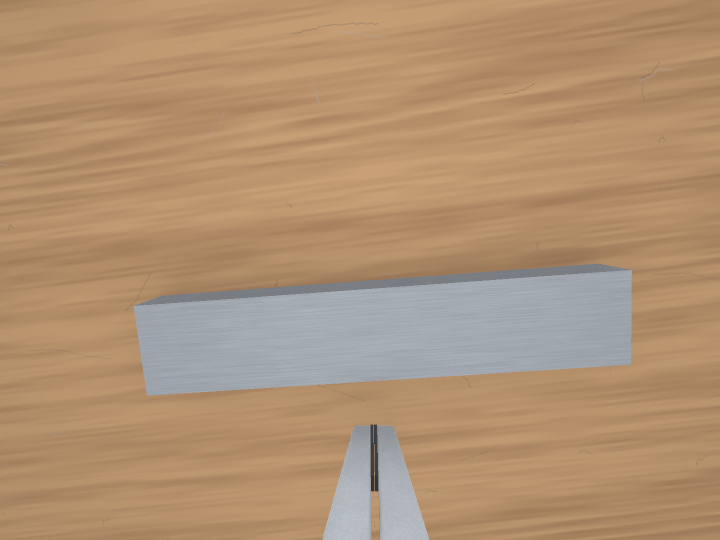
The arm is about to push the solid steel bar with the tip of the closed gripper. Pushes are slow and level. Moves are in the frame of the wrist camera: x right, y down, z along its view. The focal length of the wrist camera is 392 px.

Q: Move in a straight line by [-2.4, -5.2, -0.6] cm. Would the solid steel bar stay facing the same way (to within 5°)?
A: No

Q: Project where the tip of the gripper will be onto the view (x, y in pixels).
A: [314, 307]

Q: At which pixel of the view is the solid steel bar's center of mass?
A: [379, 327]

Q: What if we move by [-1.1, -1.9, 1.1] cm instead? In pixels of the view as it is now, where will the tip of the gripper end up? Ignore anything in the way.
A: [346, 377]

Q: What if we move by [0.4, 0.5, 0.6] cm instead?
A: [381, 437]
